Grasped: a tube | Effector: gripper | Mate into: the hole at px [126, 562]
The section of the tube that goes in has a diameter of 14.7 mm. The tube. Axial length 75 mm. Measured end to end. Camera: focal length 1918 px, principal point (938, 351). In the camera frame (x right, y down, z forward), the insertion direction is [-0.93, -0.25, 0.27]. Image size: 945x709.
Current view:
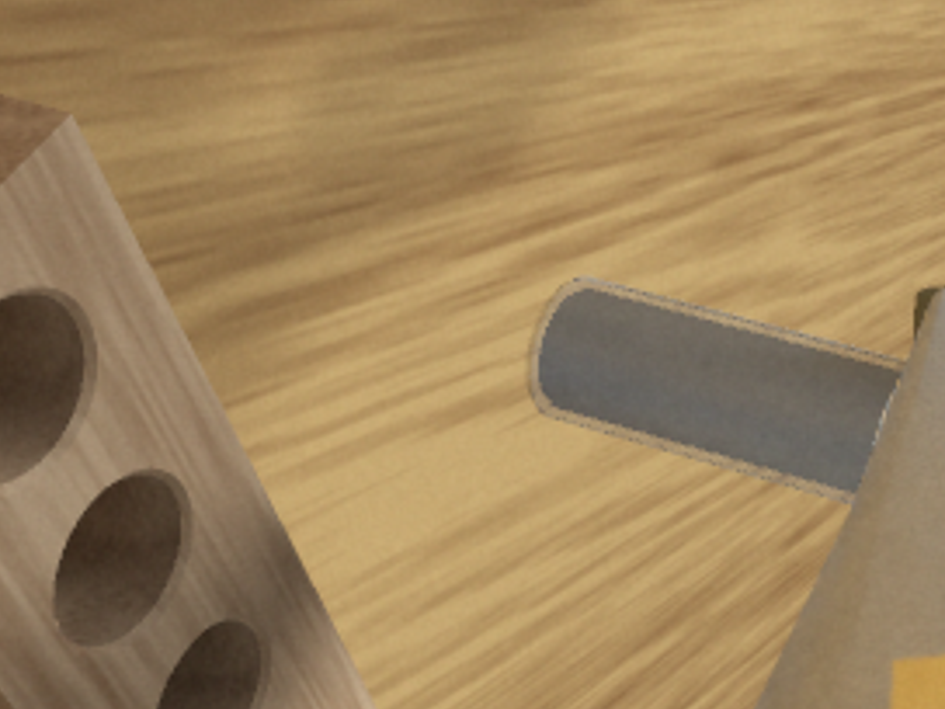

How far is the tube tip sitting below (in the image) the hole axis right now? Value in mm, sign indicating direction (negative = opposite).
-30.8
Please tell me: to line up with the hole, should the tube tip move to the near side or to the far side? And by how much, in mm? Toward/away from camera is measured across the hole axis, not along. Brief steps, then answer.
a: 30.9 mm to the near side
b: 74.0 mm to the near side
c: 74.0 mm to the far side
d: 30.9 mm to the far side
Tip at (560, 344), hole at (126, 562)
Gap along the axis ≈ 16.8 mm
Pushed straight in, it lands at (417, 304)
Its miss has a component of 186.9 px to the far side
Scale that way ≈ 6.05 px/mm
Offset = 186.9 / 6.05 = 30.9 mm
Answer: a
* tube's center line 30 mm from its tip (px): (833, 420)
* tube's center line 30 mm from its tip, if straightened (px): (833, 421)
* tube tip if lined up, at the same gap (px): (291, 619)
